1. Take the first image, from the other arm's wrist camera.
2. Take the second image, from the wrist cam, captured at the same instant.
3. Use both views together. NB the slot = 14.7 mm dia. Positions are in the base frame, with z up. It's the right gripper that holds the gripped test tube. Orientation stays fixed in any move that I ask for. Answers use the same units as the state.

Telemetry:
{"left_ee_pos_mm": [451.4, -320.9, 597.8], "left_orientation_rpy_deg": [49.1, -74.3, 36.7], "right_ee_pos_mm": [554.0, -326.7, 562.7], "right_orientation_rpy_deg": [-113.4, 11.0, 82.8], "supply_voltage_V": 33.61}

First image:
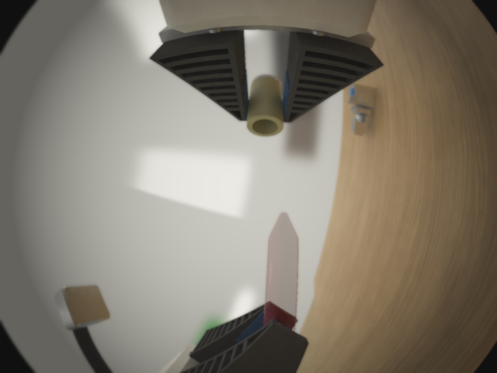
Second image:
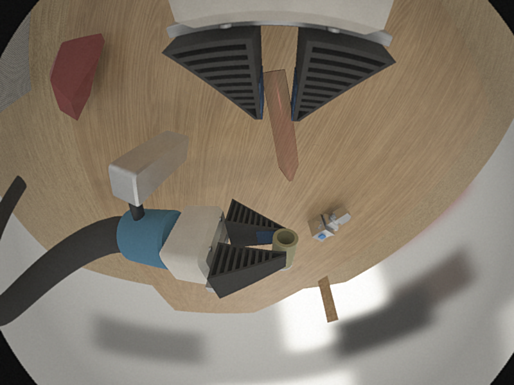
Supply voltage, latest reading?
33.61 V
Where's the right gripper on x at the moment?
554.0 mm
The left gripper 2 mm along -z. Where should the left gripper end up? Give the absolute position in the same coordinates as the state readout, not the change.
[451.4, -320.9, 595.8]
